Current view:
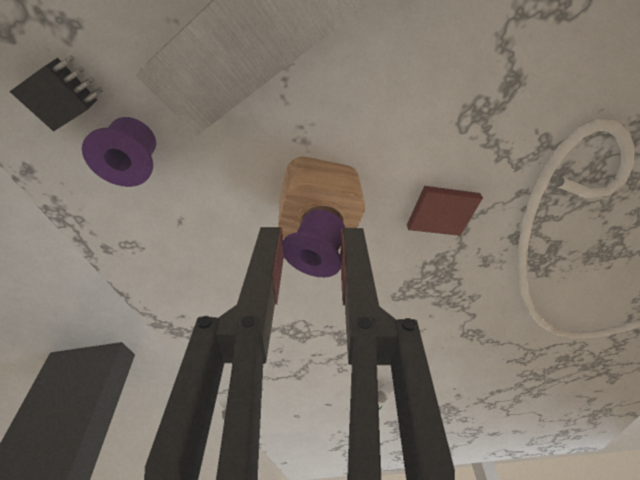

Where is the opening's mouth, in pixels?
x=321, y=223
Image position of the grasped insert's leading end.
x=324, y=225
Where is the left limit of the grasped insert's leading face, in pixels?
x=304, y=221
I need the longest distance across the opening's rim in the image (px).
44
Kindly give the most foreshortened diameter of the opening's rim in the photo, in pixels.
33
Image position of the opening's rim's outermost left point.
x=300, y=224
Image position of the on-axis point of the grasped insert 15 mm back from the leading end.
x=314, y=247
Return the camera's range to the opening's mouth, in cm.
19.3 cm
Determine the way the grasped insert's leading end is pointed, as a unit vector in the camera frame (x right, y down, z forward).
[0.33, -0.72, 0.61]
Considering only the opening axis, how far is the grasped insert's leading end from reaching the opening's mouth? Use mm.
6.5 mm
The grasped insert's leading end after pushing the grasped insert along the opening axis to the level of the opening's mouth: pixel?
x=324, y=217
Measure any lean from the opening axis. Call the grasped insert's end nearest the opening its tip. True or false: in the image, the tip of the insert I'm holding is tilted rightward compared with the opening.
True
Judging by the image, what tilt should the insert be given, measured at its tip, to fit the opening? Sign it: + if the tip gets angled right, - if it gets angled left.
-22.0°
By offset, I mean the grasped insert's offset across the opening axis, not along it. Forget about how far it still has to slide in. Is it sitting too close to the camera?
Yes
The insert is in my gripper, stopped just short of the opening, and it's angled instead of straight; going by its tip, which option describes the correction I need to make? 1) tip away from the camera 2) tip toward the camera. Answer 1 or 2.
1
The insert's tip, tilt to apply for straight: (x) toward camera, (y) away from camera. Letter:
y
